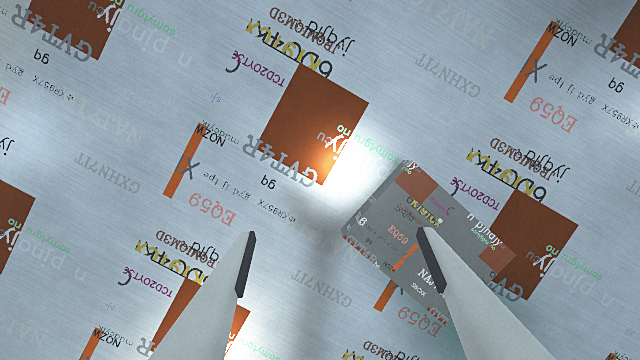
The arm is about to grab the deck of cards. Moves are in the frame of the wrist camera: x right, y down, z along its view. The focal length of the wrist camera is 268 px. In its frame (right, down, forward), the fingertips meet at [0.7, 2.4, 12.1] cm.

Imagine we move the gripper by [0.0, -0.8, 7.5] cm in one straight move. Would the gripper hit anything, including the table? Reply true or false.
true

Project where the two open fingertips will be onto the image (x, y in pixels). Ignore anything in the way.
[280, 203] and [380, 200]

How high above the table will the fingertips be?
0.2 cm

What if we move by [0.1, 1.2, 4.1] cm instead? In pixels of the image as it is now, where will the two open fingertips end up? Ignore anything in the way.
[274, 240] and [394, 237]

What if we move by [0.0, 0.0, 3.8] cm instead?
[271, 221] and [393, 218]

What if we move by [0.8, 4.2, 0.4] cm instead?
[274, 322] and [429, 319]

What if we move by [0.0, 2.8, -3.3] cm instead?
[231, 341] and [453, 336]

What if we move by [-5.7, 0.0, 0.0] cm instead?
[130, 234] and [290, 231]

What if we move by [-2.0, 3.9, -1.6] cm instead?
[194, 340] and [379, 337]

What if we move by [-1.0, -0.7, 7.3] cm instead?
[266, 204] and [367, 201]

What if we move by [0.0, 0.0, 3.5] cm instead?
[270, 222] and [394, 219]
